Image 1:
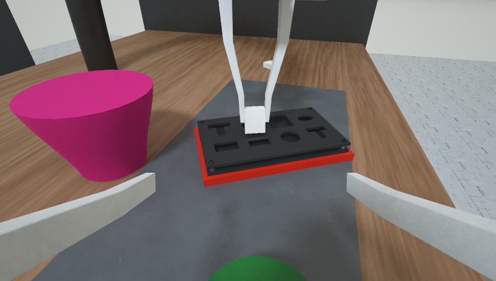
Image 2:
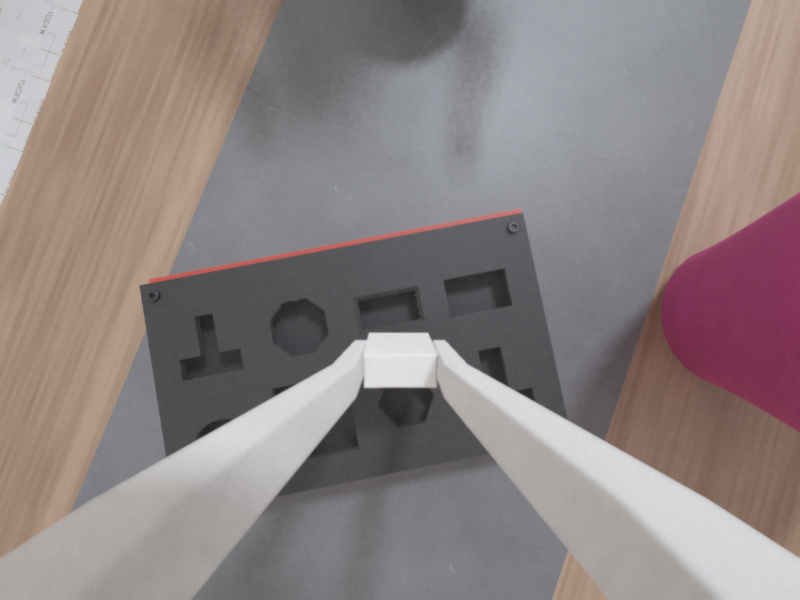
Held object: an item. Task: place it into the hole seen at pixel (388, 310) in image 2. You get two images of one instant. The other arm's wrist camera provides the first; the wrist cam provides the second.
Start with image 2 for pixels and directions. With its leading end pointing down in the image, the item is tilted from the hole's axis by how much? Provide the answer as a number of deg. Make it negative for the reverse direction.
-11

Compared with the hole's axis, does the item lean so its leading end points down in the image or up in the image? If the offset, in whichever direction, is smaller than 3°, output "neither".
Up

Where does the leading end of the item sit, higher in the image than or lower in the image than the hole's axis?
Lower

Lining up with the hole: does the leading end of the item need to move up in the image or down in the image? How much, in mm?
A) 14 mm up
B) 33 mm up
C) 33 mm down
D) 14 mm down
A

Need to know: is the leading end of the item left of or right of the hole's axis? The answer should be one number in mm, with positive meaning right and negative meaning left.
4

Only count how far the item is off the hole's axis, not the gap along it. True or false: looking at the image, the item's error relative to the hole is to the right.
True

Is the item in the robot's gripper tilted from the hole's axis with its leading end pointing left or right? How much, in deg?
1° left

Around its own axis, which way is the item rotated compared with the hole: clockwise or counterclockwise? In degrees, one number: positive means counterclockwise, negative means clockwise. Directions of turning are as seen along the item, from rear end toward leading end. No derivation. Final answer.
-11

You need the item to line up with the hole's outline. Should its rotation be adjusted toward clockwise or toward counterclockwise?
It should be adjusted toward counterclockwise.
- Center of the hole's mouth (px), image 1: (259, 141)
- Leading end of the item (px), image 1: (254, 131)
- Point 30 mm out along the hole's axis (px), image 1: (260, 117)
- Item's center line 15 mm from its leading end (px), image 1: (254, 119)
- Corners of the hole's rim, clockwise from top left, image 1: (247, 139), (267, 136), (271, 142), (250, 145)
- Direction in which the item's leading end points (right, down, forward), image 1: [0.02, 0.92, 0.40]
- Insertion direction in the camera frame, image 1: [-0.01, 0.83, 0.56]
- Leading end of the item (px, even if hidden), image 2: (398, 345)
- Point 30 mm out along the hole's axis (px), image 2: (386, 308)
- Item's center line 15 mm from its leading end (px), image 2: (399, 357)
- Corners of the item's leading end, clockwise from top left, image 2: (370, 334), (425, 333), (425, 357), (371, 357)
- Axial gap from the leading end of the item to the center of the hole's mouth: 4 mm
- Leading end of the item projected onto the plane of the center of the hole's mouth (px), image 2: (398, 345)
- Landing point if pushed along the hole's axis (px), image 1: (254, 134)

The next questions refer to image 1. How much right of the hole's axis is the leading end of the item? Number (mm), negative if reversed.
-6

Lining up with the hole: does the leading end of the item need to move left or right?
Right
